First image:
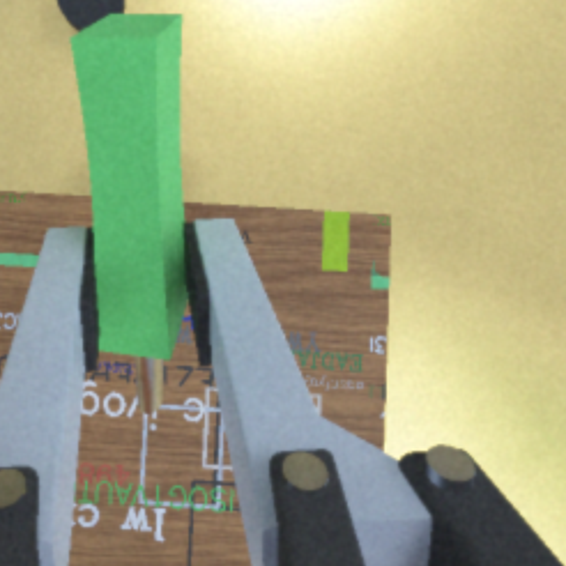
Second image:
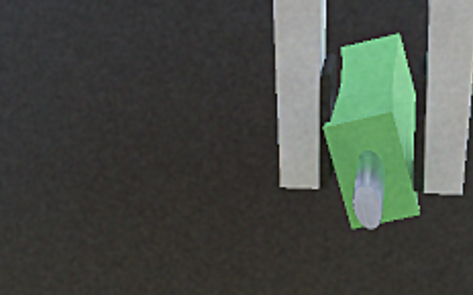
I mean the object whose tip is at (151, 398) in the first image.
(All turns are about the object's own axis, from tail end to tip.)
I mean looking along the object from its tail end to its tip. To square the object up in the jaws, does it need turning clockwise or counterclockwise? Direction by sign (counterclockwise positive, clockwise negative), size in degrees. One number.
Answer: 16
